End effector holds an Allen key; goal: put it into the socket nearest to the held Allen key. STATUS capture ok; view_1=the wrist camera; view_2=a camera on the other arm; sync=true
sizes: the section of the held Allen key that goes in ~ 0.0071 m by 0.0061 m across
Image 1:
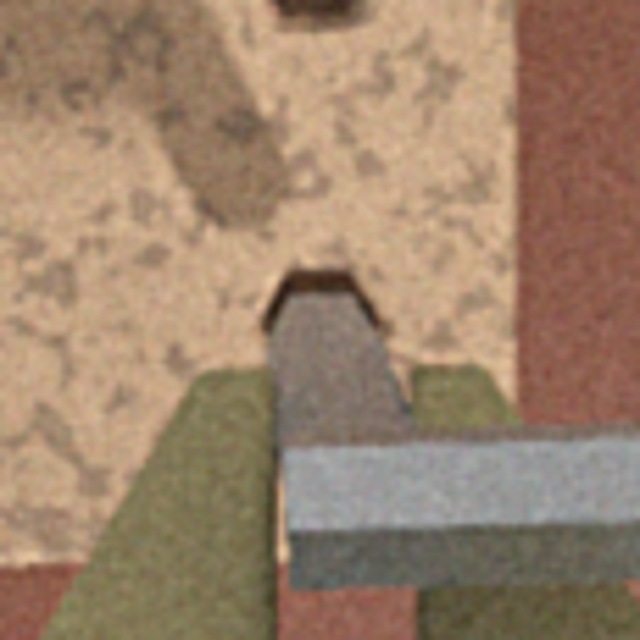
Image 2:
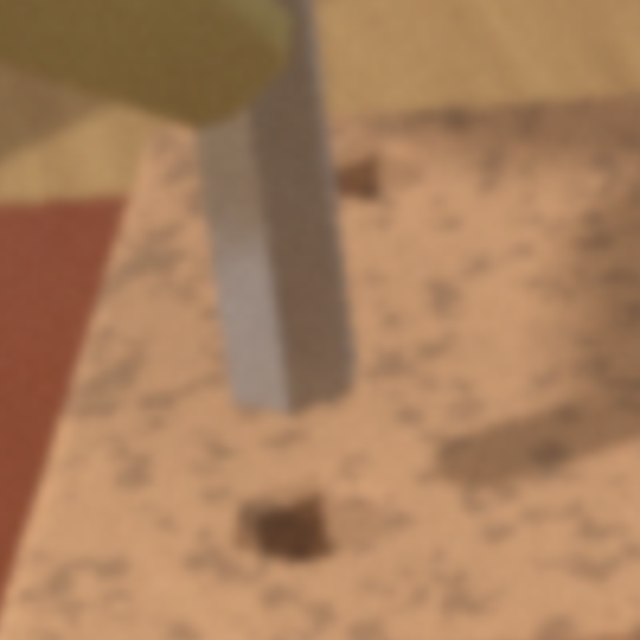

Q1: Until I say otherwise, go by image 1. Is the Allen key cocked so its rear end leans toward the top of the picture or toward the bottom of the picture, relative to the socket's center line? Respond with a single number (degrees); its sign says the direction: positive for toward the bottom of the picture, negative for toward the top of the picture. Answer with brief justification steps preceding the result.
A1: Leading end at (322, 345)
30 mm back along its center line: (352, 448)
If it were straight, that would be at (327, 454)
The difference has a component of 5.6 px toward the top of the picture
At about 20.51 px/mm, that's 5.6 / 20.51 = 0.3 mm
Its rear end leans asin(0.3 / 30) = 1° that way, so its leading end points toward the bottom of the picture
So: -1

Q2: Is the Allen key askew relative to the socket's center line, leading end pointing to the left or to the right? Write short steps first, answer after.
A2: Leading end at (322, 345)
30 mm back along its center line: (352, 448)
If it were straight, that would be at (327, 454)
The difference has a component of 24.3 px to the right
At about 21.19 px/mm, that's 24.3 / 21.19 = 1.1 mm
Its rear end leans asin(1.1 / 30) = 2° that way, so its leading end points to the left
So: left
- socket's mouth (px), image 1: (319, 323)
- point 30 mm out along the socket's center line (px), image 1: (324, 420)
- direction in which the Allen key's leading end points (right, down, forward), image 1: [-0.03, -0.20, 0.98]
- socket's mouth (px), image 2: (313, 517)
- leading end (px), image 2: (296, 385)
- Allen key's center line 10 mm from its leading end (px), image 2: (274, 219)
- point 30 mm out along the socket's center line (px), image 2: (243, 4)
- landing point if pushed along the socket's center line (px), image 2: (314, 518)
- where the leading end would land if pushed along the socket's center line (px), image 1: (321, 322)
